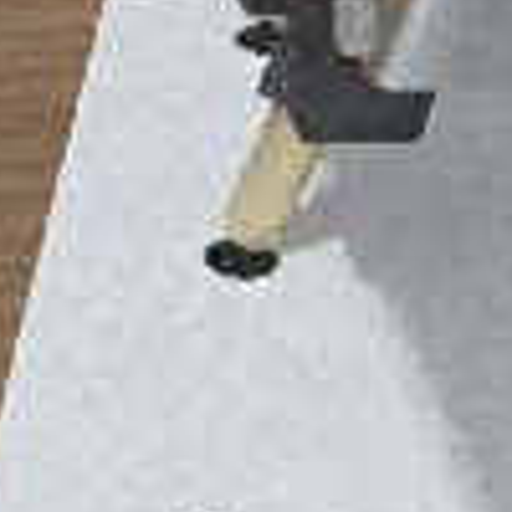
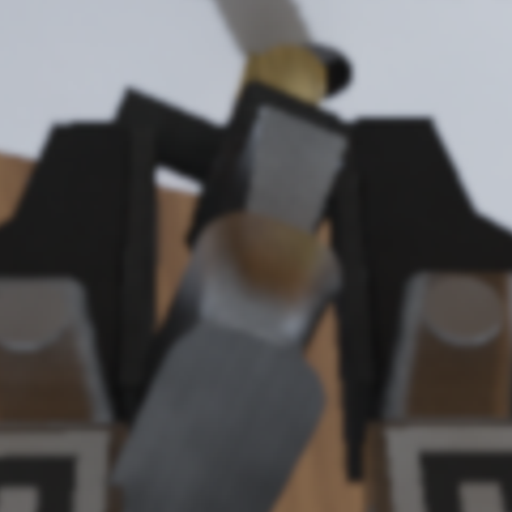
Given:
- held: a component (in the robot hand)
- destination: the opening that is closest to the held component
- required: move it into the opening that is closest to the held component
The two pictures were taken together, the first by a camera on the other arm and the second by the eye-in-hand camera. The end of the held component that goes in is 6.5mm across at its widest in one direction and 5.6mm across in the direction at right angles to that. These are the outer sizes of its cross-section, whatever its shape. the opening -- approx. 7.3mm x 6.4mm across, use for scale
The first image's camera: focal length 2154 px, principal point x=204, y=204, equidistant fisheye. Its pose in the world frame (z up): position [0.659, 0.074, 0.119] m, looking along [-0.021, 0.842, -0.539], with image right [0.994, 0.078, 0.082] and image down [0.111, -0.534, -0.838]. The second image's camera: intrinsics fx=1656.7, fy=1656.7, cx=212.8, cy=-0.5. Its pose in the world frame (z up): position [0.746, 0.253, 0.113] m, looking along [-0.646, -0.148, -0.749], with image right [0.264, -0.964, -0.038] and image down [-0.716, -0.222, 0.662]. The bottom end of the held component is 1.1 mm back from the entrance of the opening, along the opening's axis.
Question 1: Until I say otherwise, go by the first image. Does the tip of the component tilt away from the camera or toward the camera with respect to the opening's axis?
toward
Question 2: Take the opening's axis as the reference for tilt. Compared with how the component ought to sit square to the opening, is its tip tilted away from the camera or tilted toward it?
Toward it
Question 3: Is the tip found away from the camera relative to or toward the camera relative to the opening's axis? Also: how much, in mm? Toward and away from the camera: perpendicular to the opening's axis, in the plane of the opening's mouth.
away, 2.0 mm
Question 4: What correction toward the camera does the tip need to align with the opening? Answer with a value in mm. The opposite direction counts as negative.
2.0
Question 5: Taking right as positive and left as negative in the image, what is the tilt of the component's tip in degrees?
-18°
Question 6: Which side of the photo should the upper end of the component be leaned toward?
The left.
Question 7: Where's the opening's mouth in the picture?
x=241, y=258
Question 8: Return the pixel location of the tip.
x=246, y=234
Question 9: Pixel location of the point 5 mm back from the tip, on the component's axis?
x=270, y=184
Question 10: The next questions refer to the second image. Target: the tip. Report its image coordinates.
x=289, y=75
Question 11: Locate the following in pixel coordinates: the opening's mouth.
x=313, y=73
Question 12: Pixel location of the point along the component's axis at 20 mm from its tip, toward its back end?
x=264, y=194
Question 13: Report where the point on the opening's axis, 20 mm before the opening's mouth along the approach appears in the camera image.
x=315, y=270
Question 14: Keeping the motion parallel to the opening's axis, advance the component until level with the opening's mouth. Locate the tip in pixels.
x=289, y=66
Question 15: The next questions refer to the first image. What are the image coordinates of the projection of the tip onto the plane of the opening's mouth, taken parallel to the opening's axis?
x=245, y=245
